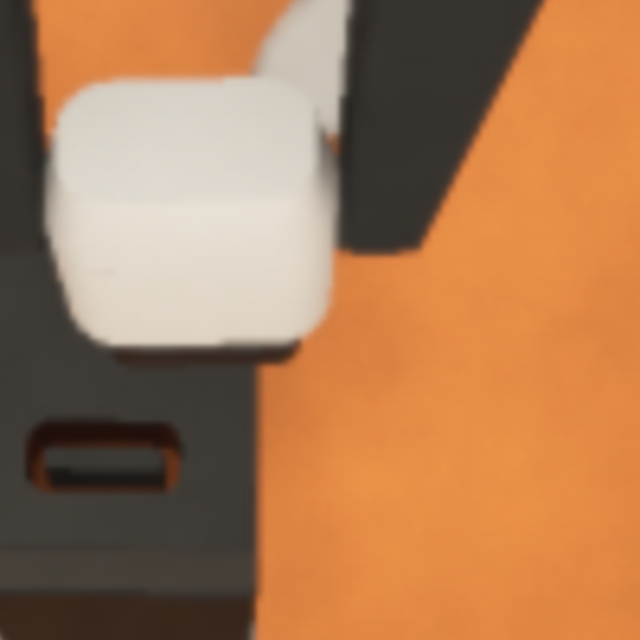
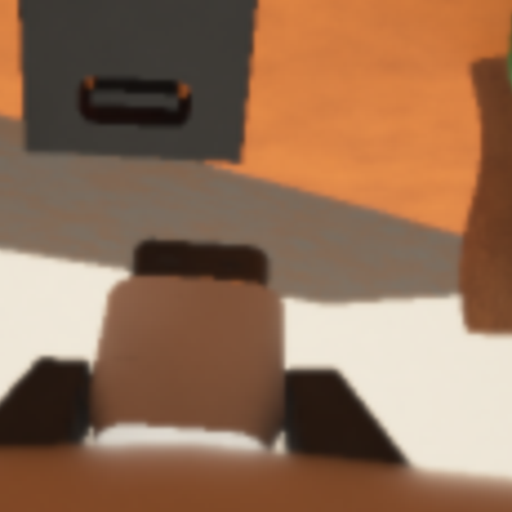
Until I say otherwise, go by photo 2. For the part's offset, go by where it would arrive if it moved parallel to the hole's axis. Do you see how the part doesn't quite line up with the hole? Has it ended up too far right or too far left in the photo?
It's ended up too far right.
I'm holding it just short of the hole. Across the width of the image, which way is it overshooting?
To the right.
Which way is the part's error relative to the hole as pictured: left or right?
Right
